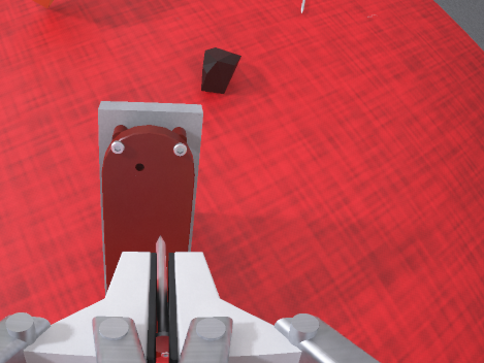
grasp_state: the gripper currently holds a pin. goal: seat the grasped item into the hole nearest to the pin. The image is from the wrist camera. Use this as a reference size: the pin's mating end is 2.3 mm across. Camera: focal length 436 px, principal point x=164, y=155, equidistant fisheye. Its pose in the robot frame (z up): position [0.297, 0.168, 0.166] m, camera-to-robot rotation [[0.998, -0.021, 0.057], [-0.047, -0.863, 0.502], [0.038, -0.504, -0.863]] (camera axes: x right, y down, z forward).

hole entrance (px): x=139, y=167
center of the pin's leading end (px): x=160, y=236
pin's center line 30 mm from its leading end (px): x=163, y=323
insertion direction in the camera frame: [-0.01, -0.45, 0.89]
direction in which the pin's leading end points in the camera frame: [-0.02, -0.42, 0.91]
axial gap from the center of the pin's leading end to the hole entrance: 0.0374 m
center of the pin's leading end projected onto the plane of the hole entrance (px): x=160, y=165
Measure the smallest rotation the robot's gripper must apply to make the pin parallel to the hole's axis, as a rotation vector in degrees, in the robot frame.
[2, -1, -1]
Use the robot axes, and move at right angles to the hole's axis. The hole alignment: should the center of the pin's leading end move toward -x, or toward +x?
-x
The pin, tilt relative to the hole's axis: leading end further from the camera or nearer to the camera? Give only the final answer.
further
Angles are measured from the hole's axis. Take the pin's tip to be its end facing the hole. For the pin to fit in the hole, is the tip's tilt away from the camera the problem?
Yes
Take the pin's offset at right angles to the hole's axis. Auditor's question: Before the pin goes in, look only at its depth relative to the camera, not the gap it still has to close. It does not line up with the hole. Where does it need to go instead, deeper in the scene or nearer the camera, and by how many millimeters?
Deeper in the scene, 0.9 mm
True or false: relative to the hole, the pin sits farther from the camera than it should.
False
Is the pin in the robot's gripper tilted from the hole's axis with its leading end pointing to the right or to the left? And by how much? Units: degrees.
left, 1°
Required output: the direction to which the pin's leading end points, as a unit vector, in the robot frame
[0.04, 0.82, -0.57]
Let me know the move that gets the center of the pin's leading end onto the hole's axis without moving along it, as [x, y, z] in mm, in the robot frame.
[-6.8, 0.0, -0.7]
